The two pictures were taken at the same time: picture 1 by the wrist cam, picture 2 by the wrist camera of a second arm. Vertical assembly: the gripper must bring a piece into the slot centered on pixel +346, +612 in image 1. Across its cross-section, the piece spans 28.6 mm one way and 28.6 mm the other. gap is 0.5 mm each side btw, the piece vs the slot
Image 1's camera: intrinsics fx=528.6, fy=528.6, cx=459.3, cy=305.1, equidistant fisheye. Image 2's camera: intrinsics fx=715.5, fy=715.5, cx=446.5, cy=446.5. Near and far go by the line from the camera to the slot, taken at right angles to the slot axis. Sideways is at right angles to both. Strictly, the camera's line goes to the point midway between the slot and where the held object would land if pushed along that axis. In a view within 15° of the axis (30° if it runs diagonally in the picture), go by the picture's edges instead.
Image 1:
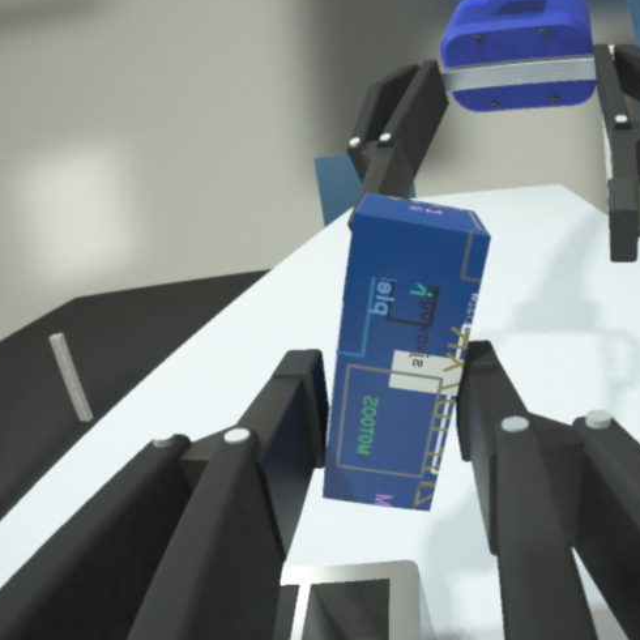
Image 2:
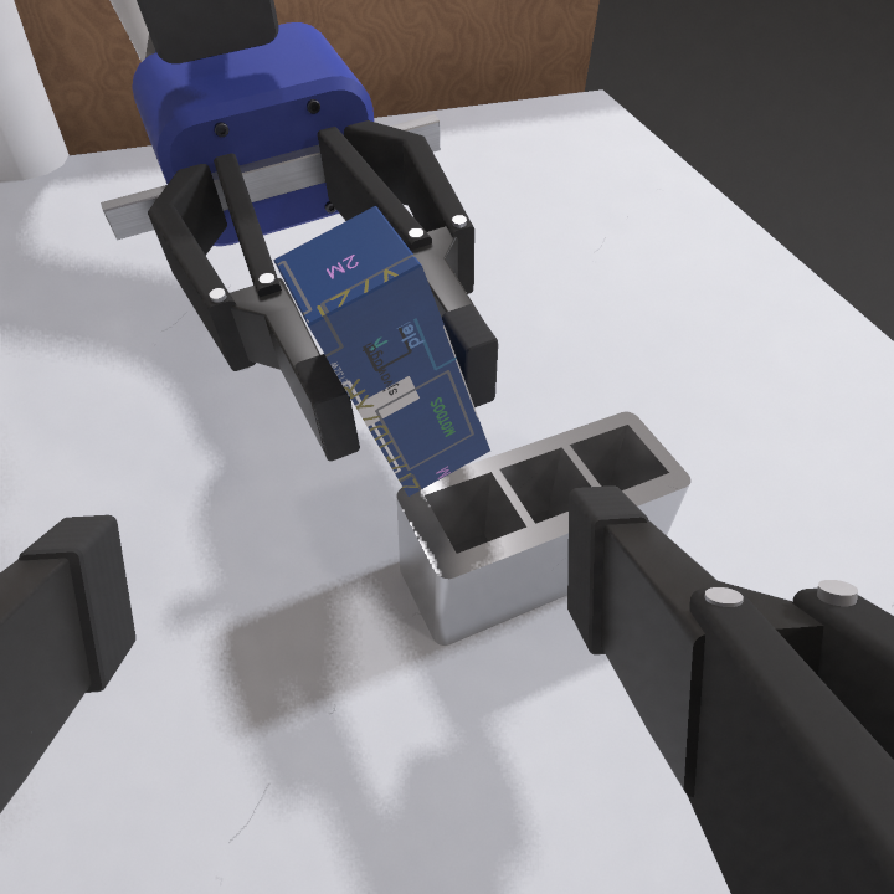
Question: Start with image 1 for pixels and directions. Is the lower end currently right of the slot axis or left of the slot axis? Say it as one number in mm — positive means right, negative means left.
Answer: 22.4
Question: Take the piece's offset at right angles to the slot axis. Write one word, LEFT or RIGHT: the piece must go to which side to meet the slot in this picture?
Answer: LEFT
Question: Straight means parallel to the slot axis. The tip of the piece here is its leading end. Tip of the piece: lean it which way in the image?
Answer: Right
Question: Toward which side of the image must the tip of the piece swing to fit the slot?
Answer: Right
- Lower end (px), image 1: [378, 473]
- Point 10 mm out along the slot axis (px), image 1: [339, 594]
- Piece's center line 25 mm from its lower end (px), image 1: [389, 400]
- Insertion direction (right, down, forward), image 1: [0.11, 0.94, 0.33]
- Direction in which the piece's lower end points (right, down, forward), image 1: [-0.20, 0.93, 0.32]
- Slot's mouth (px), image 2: [474, 510]
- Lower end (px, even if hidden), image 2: [431, 443]
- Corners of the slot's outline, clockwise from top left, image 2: [424, 495], [491, 471], [527, 527], [456, 553]
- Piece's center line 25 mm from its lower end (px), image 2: [407, 394]
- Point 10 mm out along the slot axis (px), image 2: [476, 495]
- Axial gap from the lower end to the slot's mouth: 54.7 mm
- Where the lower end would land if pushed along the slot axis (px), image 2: [429, 541]
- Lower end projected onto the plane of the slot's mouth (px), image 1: [409, 595]
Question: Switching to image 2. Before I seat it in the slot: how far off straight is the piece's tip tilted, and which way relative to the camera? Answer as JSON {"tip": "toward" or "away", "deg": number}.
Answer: {"tip": "away", "deg": 7}
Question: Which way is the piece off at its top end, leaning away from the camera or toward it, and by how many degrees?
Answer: Toward the camera, 7°
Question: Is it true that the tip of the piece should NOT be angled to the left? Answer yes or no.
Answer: no
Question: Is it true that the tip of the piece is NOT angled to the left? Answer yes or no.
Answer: yes
